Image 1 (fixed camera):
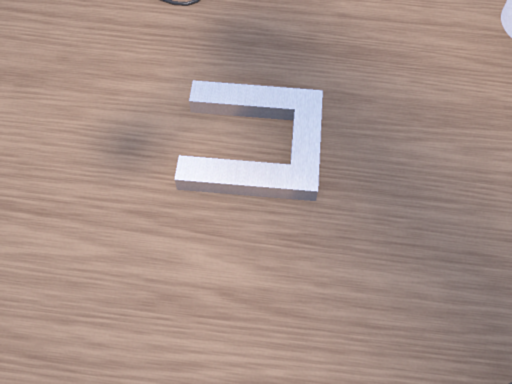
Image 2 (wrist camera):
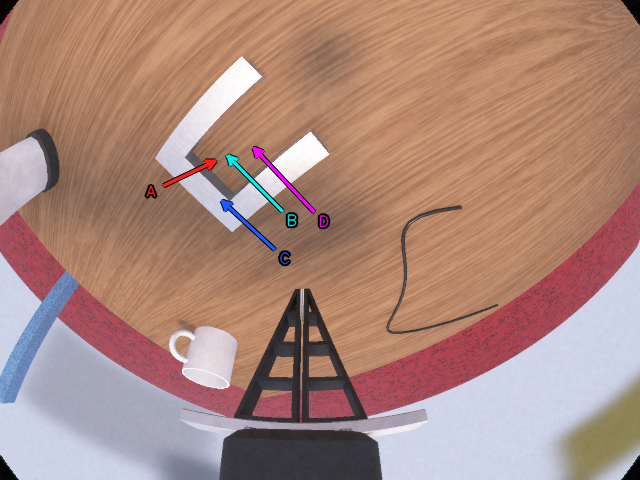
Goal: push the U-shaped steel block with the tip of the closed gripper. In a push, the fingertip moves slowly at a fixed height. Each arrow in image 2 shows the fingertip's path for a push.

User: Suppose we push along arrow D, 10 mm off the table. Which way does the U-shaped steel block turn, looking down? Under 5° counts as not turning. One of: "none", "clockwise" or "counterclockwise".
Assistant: counterclockwise

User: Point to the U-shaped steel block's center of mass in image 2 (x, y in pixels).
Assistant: (228, 157)
